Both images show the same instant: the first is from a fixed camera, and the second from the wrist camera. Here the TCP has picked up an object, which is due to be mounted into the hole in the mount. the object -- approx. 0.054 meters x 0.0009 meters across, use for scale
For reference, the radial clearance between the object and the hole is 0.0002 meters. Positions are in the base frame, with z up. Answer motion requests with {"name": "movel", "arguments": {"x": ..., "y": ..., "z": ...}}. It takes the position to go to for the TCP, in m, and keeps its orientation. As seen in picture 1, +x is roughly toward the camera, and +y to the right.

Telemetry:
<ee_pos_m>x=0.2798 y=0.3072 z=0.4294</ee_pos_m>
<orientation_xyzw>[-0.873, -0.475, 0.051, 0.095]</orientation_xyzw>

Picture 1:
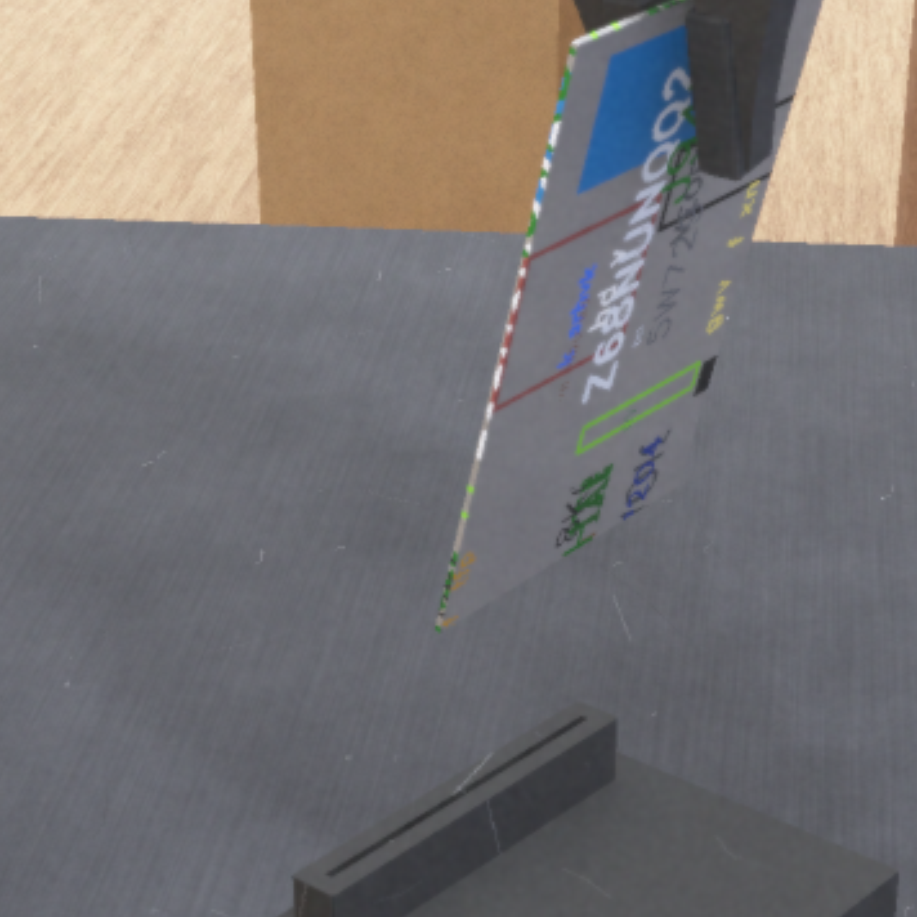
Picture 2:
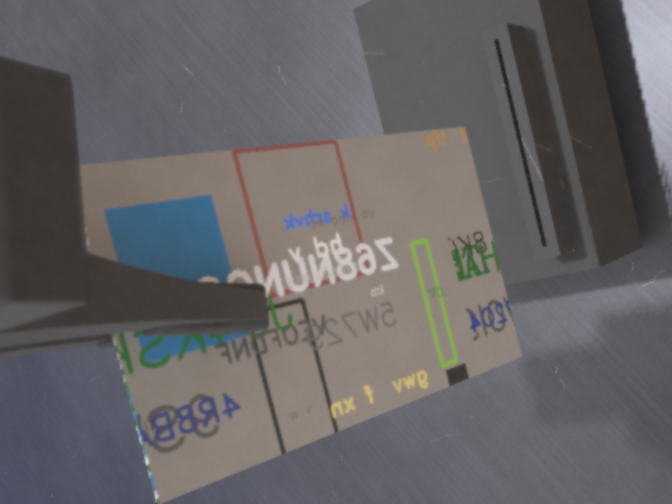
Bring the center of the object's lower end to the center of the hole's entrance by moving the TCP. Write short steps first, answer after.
Now at x=0.2798 y=0.3072 z=0.4294
Move by x=0.0189 y=-0.0119 z=-0.0278
x: 0.2798 + 0.0189 = 0.2987
y: 0.3072 - 0.0119 = 0.2953
z: 0.4294 - 0.0278 = 0.4016
Final answer: {"name": "movel", "arguments": {"x": 0.2987, "y": 0.2953, "z": 0.4016}}
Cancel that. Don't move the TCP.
{"name": "movel", "arguments": {"x": 0.2798, "y": 0.3072, "z": 0.4294}}
